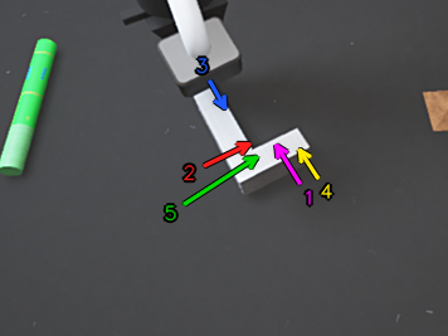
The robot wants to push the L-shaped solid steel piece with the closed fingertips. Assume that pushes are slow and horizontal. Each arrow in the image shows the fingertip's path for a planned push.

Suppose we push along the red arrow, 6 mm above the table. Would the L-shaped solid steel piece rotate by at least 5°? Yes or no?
No
